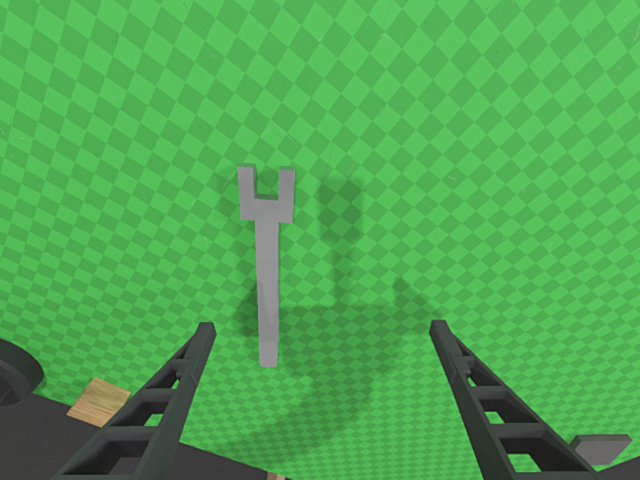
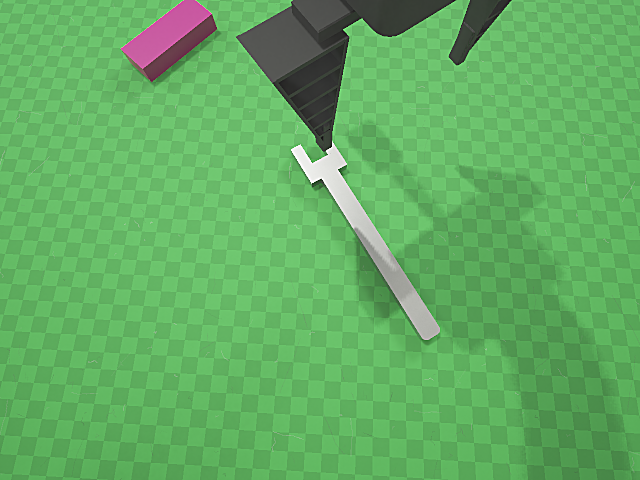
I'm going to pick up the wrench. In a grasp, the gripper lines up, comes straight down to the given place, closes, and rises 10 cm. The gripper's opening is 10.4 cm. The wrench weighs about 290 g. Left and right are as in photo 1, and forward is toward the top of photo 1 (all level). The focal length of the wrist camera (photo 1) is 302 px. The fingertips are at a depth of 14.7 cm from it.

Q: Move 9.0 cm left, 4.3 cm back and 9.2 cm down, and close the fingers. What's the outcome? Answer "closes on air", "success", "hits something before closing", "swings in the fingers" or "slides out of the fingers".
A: hits something before closing

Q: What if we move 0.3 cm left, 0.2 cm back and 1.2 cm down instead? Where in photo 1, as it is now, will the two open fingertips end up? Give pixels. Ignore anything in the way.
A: (217, 313) and (417, 311)

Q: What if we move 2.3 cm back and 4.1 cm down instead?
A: (240, 305) and (402, 303)
